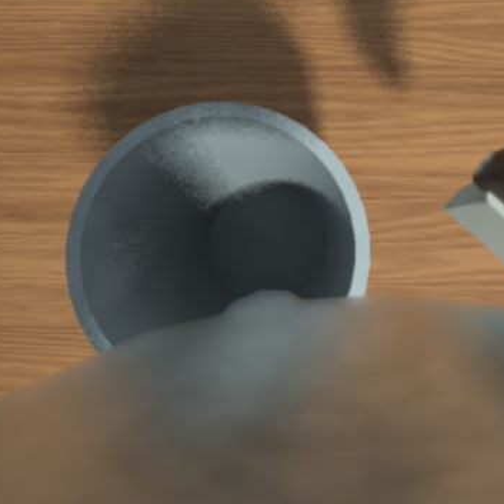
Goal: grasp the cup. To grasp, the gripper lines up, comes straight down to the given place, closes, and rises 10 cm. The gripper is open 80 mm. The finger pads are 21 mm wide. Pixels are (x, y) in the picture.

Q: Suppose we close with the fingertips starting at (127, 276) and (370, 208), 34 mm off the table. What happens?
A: It's held firmly, and lifts cleanly.
